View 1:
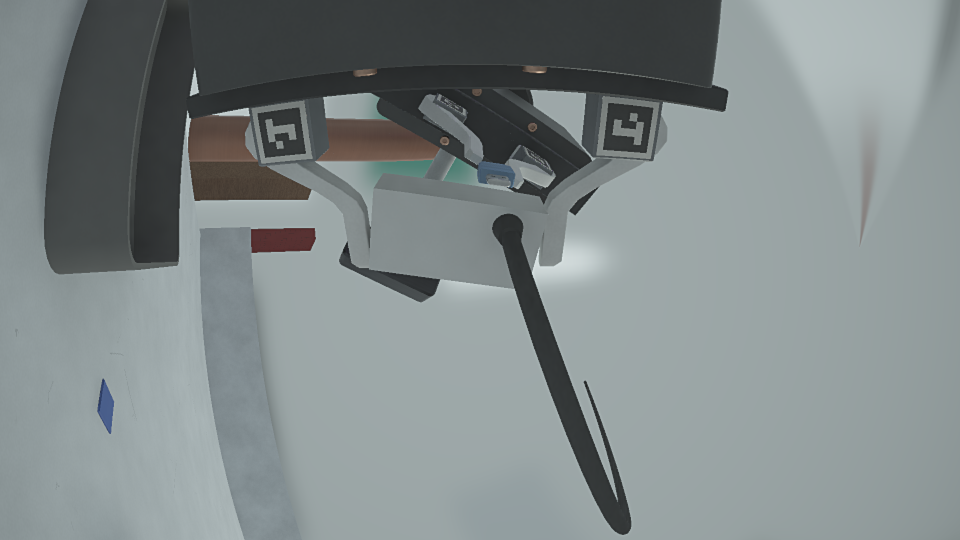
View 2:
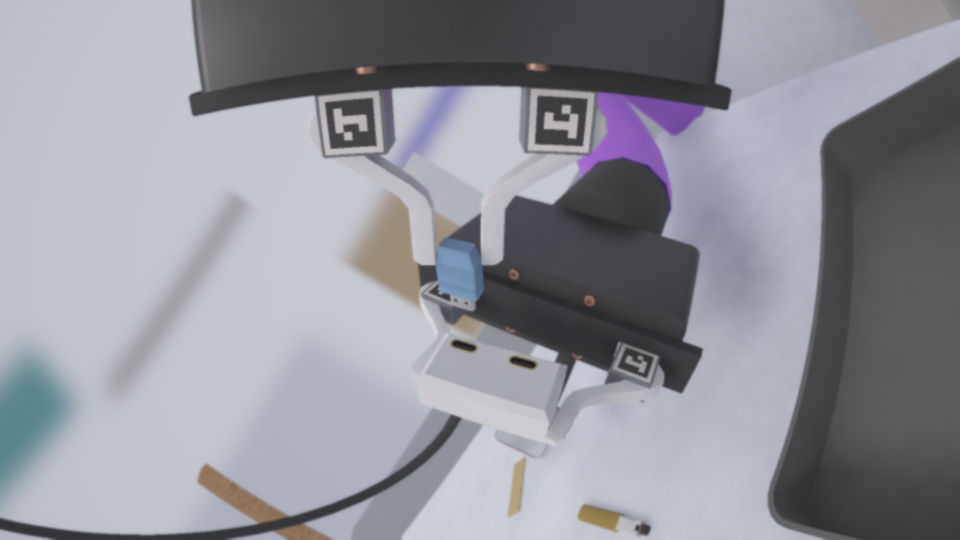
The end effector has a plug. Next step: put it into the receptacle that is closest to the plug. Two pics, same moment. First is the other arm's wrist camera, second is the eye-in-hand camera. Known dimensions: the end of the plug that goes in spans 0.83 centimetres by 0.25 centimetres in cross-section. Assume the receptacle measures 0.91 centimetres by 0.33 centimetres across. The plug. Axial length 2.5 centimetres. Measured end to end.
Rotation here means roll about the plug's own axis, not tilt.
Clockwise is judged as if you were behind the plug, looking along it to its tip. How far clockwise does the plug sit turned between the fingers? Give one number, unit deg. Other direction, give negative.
23.7
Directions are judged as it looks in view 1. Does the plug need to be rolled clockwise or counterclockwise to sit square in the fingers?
clockwise
